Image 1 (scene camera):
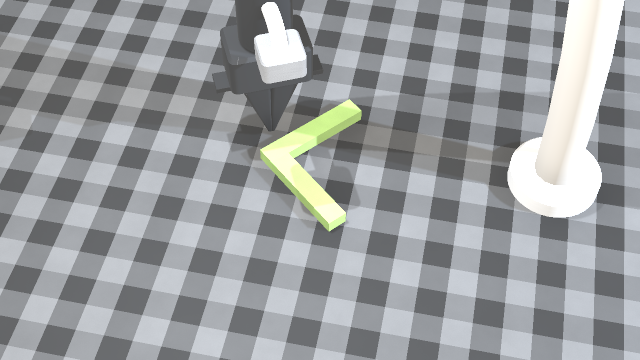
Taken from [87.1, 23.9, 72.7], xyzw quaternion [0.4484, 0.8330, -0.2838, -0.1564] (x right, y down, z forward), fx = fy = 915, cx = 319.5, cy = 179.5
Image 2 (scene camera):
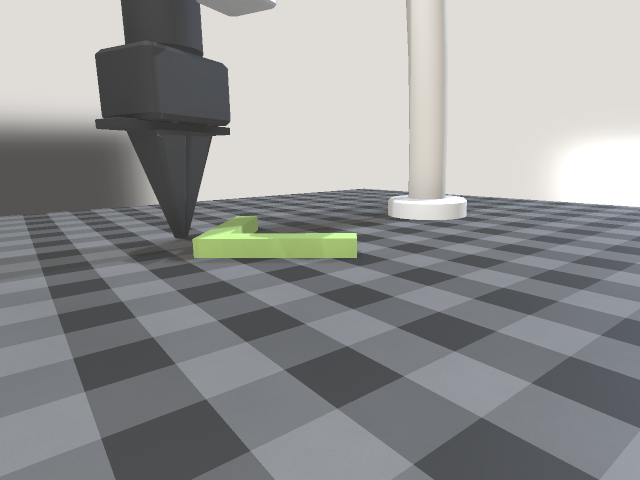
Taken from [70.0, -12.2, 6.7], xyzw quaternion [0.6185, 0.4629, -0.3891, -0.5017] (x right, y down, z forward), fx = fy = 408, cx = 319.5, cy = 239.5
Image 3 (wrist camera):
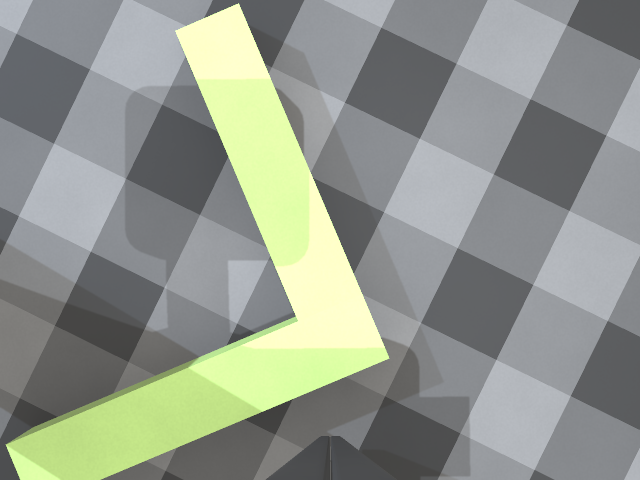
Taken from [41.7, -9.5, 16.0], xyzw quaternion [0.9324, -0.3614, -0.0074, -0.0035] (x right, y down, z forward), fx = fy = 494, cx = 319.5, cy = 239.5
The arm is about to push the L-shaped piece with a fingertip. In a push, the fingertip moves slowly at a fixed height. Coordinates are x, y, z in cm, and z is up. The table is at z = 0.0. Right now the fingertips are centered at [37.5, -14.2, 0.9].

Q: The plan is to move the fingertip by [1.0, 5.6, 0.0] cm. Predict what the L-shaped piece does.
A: It slides along with almost no turn.

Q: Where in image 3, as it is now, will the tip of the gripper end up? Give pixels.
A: [232, 289]

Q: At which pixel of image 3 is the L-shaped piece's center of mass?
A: [233, 292]

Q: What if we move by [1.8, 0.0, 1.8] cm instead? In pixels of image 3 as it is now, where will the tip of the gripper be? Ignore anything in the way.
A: [380, 431]

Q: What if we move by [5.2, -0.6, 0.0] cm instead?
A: [472, 348]
